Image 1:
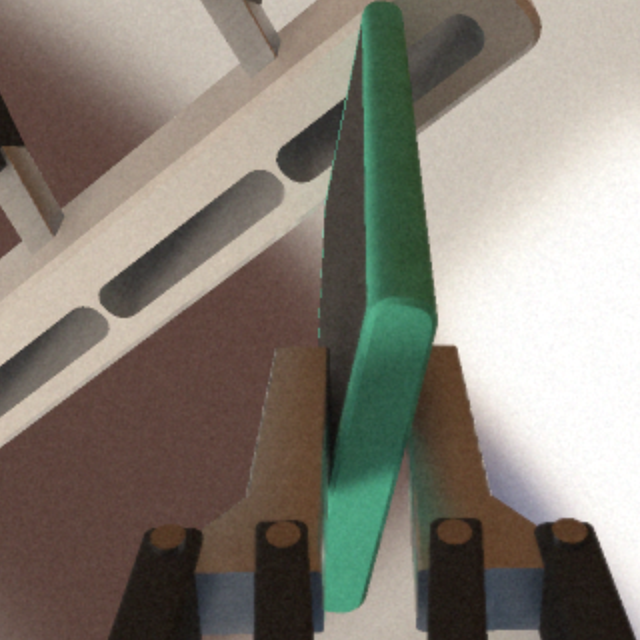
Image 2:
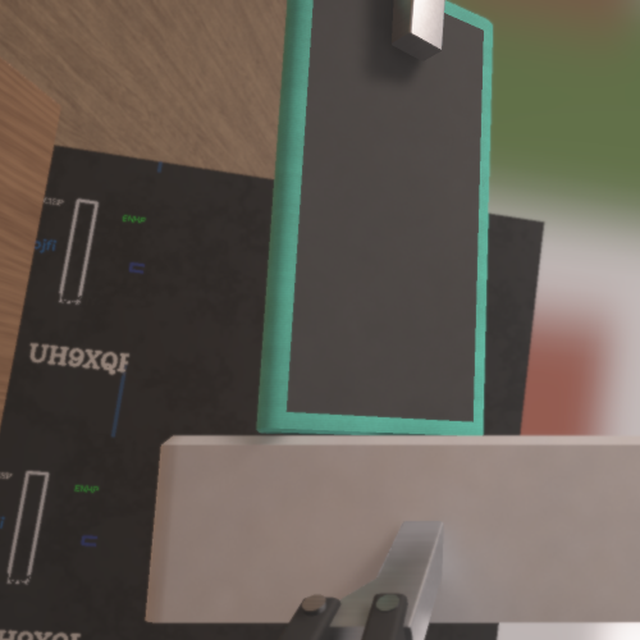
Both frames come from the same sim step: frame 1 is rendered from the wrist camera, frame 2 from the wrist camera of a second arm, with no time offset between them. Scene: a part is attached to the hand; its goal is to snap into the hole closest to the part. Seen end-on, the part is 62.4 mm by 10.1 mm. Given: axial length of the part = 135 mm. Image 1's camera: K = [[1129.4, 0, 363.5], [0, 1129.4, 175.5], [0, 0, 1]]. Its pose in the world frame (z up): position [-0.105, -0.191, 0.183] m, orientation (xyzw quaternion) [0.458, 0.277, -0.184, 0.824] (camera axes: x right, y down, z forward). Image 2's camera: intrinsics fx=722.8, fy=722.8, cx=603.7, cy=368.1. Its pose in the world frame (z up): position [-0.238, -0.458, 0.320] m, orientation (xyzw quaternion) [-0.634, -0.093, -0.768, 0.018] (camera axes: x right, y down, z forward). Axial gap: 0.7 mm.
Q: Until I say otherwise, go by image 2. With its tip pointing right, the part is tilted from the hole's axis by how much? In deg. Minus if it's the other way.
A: 0

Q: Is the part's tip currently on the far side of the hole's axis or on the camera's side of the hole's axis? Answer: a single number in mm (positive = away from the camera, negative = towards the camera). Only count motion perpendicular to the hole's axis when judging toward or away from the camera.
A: -1.7

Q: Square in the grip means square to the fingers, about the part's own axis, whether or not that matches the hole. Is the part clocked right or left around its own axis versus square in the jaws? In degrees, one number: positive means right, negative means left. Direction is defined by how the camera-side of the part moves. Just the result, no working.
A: -12

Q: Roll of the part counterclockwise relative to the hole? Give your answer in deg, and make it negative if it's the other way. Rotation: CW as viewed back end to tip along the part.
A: 39
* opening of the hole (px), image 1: [378, 101]
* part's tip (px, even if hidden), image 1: [362, 114]
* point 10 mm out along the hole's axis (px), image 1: [378, 117]
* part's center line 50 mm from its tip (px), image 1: [363, 205]
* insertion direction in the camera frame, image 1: [-0.01, -0.45, 0.89]
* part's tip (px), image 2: [379, 436]
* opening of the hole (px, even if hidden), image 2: [360, 439]
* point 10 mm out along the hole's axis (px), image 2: [362, 403]
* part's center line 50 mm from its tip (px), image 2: [387, 261]
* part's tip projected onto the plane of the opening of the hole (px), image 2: [379, 439]
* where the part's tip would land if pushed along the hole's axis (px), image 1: [362, 113]
